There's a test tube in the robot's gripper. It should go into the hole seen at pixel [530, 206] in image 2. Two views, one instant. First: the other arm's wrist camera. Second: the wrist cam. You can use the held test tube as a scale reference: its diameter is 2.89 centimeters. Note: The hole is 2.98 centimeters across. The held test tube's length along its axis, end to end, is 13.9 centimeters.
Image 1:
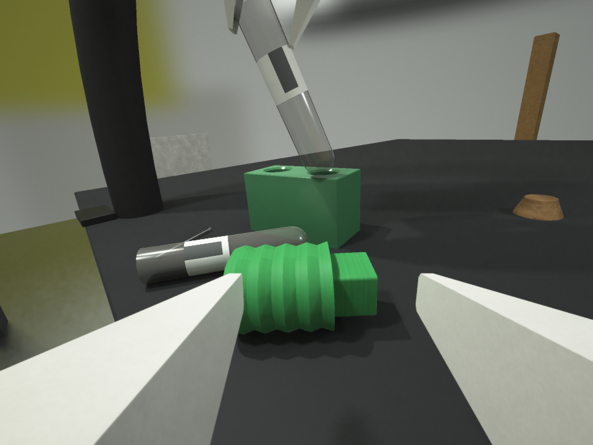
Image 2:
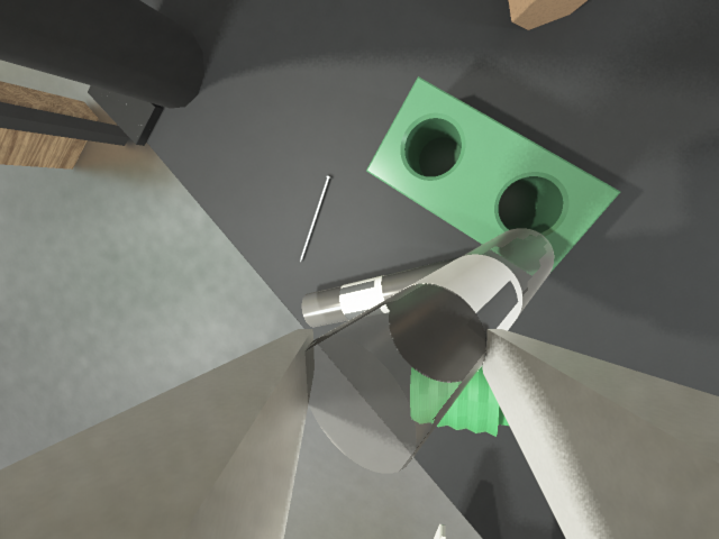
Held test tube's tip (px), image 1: (324, 172)
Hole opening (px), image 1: (323, 171)
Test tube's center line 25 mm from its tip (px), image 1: (313, 147)
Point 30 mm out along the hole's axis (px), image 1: (322, 140)
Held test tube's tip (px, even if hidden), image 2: (526, 252)
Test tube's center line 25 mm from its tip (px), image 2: (512, 264)
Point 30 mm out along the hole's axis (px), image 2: (543, 209)
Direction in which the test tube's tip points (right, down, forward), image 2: [0.63, -0.25, 0.74]
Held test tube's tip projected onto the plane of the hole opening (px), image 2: (525, 251)
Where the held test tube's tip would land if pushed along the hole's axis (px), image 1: (324, 176)
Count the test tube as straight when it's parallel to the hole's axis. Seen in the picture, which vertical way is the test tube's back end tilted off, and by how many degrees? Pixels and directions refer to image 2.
Down, 5°
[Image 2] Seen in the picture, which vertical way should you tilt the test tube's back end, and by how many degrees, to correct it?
Up, 5°
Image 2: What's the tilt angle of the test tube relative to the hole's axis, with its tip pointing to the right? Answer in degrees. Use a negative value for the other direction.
21
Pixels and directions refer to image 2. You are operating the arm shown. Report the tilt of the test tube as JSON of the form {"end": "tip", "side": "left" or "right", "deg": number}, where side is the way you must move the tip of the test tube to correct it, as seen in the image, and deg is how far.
{"end": "tip", "side": "left", "deg": 21}
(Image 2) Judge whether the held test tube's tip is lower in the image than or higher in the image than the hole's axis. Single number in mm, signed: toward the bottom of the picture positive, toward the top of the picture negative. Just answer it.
22.7
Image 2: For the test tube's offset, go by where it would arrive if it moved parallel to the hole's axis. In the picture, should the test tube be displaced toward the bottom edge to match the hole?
No
